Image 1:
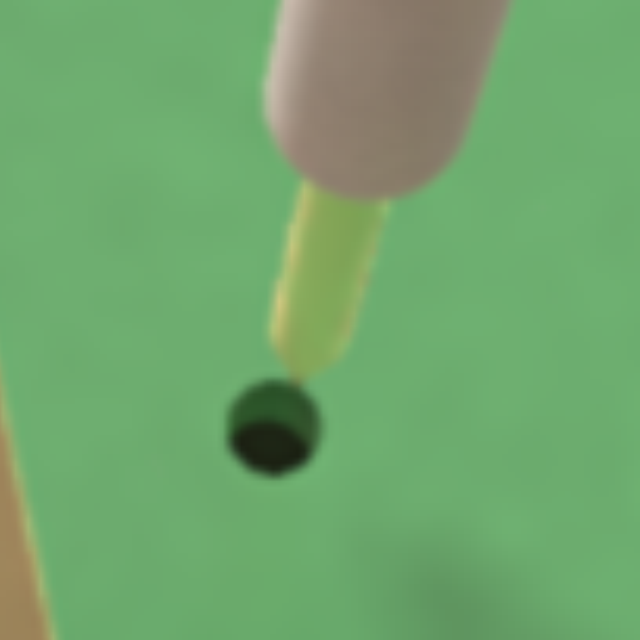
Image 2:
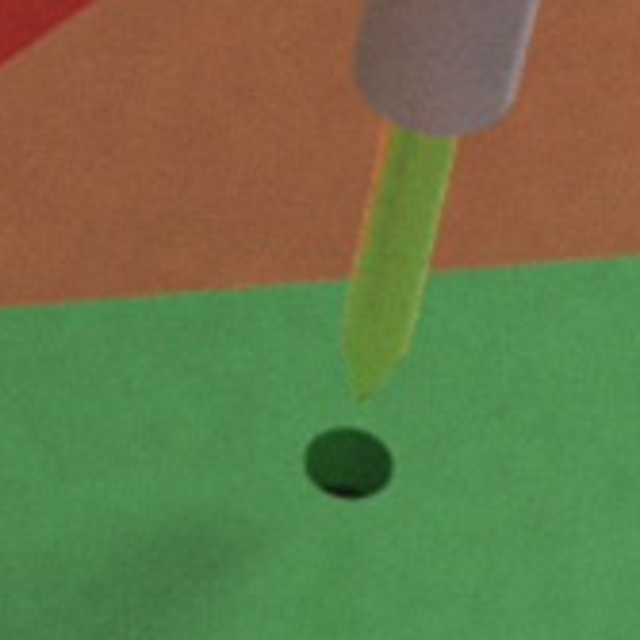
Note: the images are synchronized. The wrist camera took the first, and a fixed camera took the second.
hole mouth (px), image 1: [273, 428]
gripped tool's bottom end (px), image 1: [298, 379]
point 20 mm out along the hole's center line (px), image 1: [305, 285]
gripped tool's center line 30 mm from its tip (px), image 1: [366, 113]
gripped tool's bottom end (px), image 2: [360, 399]
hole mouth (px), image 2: [348, 463]
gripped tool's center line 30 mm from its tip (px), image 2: [430, 86]
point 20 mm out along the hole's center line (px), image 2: [385, 264]
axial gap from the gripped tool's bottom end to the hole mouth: 7.6 mm
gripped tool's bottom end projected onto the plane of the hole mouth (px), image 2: [346, 472]
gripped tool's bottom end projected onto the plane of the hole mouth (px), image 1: [286, 430]
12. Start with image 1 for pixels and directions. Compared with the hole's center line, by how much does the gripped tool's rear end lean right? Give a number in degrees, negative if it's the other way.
1
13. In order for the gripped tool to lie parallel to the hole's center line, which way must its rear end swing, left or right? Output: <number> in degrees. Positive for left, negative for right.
1
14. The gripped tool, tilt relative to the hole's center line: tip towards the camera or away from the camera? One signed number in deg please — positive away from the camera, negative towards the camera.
-1
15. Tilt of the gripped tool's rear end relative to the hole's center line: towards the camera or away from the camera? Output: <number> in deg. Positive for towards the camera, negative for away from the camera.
-1
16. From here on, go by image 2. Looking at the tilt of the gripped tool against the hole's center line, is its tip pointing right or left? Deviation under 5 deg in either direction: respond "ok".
ok
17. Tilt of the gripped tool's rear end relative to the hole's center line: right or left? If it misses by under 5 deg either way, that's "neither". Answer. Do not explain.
neither
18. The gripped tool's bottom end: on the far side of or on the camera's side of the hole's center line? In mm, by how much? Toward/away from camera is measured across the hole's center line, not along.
camera's side, 0.7 mm
